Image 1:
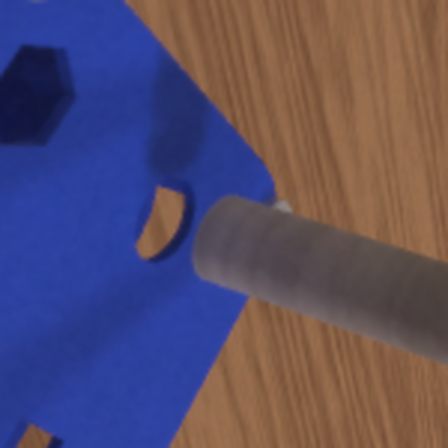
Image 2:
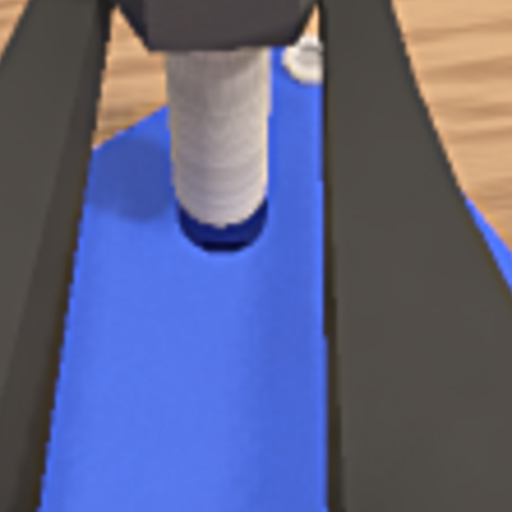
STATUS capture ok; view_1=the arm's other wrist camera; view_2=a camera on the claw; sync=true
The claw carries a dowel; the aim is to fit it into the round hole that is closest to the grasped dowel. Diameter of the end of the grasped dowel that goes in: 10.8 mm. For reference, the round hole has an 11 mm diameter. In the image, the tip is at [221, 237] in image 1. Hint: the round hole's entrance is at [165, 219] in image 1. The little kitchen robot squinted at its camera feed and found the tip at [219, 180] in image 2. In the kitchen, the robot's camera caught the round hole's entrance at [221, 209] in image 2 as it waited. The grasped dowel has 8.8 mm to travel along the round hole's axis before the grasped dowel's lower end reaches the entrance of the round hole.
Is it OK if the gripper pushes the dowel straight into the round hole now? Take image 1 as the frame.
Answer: Yes. It's lined up and straight, so guide it straight in.
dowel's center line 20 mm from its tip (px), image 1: [359, 284]
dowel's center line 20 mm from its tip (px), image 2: [218, 101]
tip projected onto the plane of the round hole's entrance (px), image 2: [221, 210]
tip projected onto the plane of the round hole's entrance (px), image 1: [165, 219]
